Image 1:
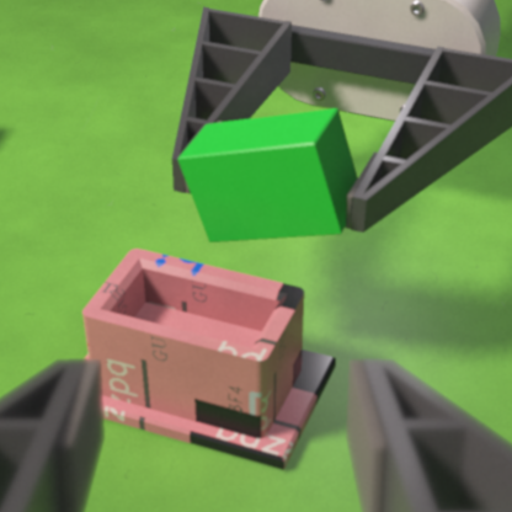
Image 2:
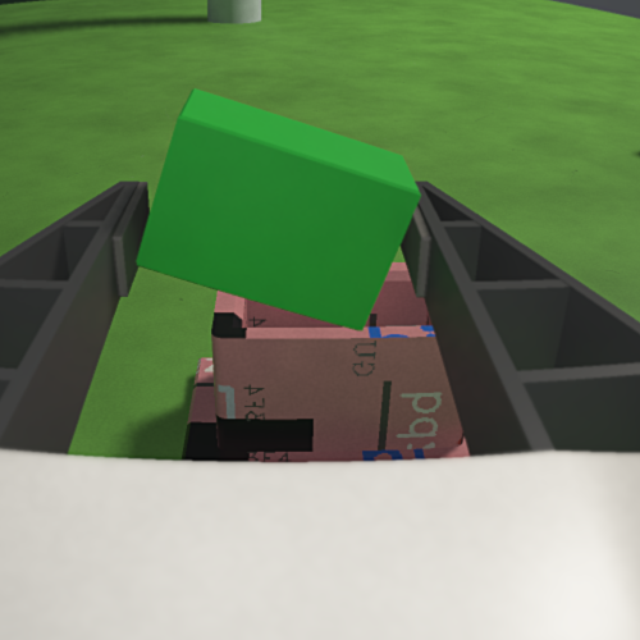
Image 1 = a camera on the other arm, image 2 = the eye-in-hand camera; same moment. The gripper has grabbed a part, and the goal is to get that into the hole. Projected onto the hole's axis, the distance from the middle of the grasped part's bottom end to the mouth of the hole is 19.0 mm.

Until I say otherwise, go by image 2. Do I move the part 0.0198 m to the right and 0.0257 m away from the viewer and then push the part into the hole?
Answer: Not yet. Swing the part's back end 18° to the left, pivoting on its leading end. Then make that move, and slide it straight in.
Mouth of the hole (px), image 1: (194, 301)
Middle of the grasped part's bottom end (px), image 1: (285, 220)
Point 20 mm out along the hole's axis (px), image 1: (192, 249)
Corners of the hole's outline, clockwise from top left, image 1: (142, 263), (279, 296), (251, 343), (108, 306)
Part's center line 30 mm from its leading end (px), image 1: (257, 133)
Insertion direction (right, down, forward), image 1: [0.01, 0.74, 0.67]
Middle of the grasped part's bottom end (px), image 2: (252, 275)
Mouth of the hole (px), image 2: (342, 297)
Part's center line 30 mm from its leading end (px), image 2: (300, 138)
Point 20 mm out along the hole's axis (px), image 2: (345, 221)
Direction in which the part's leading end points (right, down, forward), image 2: [-0.32, 0.89, 0.33]
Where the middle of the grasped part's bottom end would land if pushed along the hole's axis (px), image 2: (253, 355)
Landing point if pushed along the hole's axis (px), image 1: (284, 269)

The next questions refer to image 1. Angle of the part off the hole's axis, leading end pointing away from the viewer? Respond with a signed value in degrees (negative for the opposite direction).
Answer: -7
